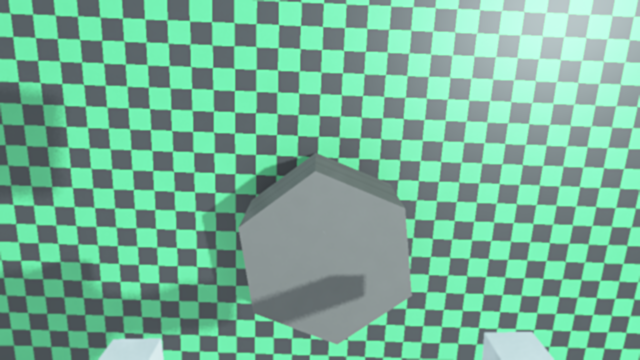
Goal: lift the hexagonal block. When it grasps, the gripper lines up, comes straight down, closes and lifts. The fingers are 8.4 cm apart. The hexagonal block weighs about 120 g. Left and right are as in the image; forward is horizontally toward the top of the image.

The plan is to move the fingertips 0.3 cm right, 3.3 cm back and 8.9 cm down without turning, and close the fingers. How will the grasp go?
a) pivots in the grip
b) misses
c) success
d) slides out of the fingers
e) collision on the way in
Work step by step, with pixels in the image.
Open fingertips: [239, 297] and [416, 294]
Their height above the table: 0.9 cm
Way in: clear.
The fingers overlap it by 2.8 cm from their tips.
They meet a corner or a slope.
That's too steep for friction to hold.
Answer: d
